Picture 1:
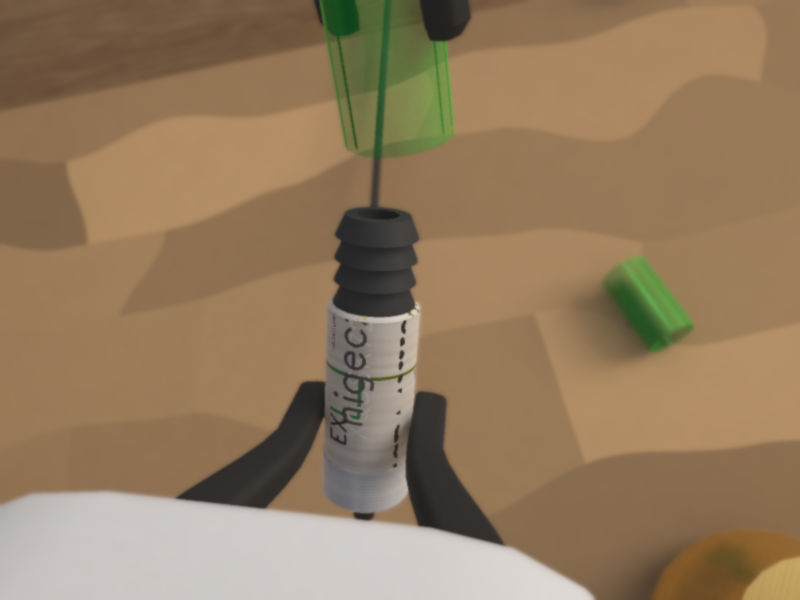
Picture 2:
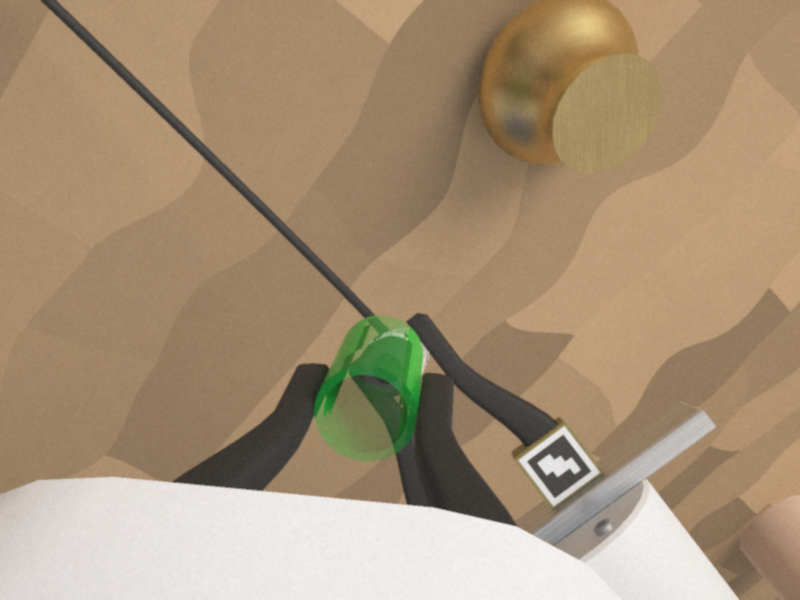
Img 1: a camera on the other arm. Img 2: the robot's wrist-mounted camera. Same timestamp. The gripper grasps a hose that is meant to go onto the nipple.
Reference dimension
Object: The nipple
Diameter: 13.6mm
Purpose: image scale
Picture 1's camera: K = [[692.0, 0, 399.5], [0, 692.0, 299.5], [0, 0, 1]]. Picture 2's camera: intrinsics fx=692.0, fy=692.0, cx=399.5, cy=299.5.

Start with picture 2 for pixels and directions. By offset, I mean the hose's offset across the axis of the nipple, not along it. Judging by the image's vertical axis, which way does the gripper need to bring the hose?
Down
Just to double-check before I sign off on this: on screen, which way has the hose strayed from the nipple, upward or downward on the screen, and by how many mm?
Upward, 3.9 mm
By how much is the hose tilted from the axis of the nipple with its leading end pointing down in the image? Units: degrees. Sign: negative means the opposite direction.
-16
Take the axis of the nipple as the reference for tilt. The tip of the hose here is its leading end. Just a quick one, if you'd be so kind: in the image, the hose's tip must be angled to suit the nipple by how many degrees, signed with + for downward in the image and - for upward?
+16°
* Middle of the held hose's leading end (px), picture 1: [399, 138]
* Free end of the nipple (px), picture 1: [378, 214]
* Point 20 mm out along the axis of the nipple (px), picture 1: [384, 81]
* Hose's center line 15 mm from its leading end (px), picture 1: [386, 38]
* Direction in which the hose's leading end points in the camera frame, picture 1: [0.13, 0.84, 0.52]
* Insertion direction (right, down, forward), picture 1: [-0.06, 0.94, 0.34]
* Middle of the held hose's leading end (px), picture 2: [381, 354]
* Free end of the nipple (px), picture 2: [386, 368]
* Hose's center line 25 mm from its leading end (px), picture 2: [368, 403]
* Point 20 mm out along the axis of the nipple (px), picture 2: [377, 377]
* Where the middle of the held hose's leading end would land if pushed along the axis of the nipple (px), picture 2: [386, 351]
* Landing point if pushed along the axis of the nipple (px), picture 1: [395, 211]
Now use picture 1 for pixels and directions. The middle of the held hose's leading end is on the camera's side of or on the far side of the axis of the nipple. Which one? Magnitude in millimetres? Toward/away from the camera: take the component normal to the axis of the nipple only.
Far side, 2.8 mm
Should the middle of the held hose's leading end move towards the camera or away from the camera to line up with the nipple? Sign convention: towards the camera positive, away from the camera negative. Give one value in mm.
+2.8
